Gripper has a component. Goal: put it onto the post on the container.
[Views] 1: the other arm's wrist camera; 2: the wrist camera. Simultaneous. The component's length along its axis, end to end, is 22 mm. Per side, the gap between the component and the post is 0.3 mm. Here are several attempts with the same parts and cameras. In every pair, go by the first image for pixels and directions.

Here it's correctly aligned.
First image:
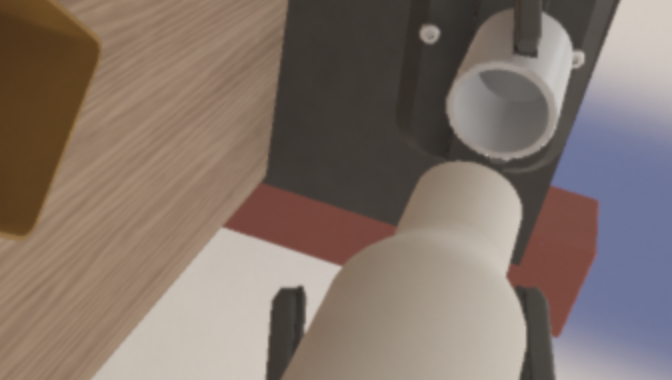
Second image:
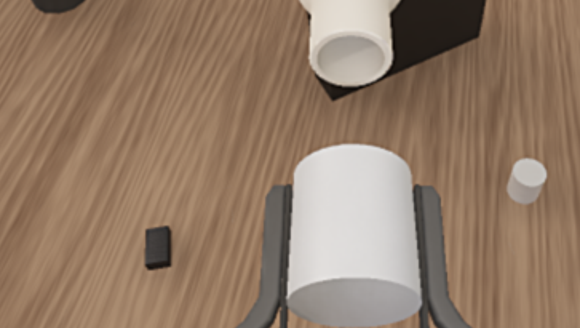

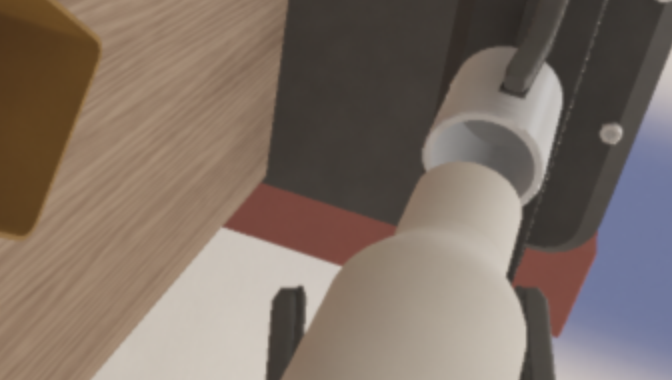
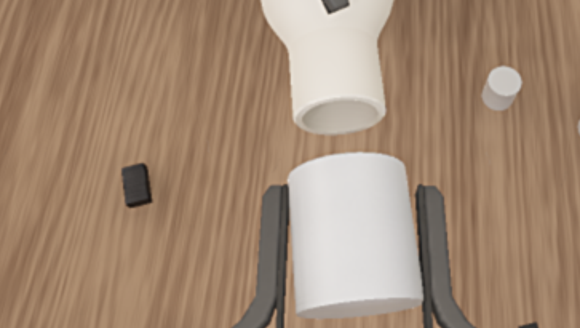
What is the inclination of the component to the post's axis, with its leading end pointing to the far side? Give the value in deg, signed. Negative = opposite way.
0.1

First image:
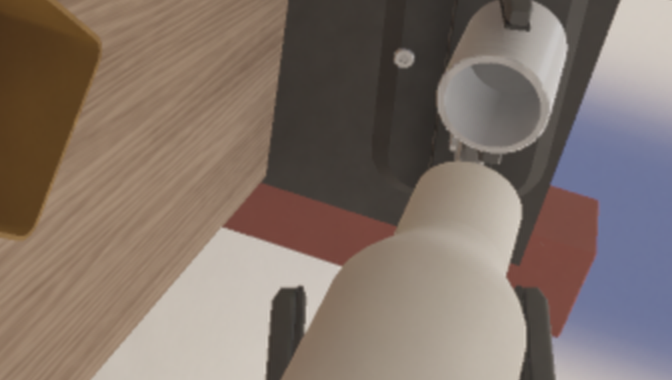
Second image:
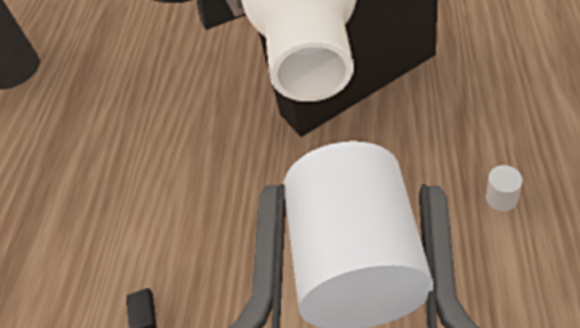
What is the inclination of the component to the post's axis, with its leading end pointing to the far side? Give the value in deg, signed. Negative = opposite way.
1.5

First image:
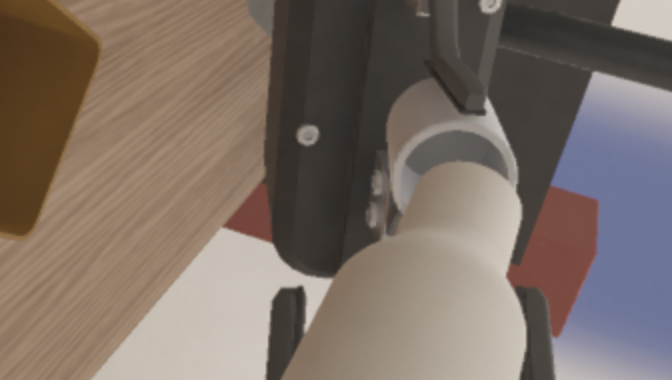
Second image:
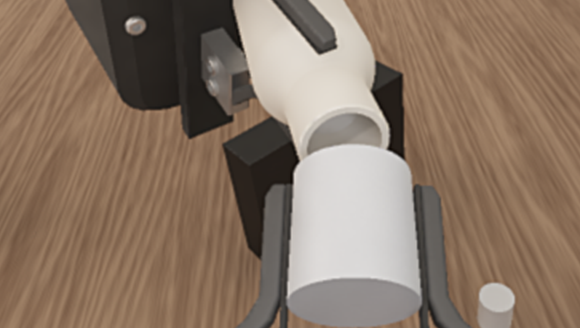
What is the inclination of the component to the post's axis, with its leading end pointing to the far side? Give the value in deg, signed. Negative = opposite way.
-16.4
